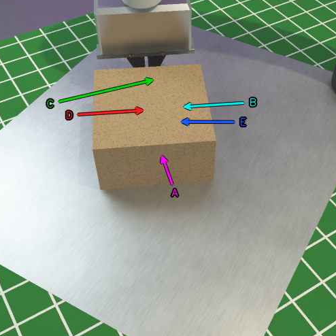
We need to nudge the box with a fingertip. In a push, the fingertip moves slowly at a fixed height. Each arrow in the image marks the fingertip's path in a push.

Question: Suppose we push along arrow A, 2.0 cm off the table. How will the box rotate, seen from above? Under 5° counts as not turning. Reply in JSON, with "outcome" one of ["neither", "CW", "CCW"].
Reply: {"outcome": "neither"}

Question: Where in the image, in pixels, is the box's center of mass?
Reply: (152, 124)

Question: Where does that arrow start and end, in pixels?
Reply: From (172, 183) to (162, 156)
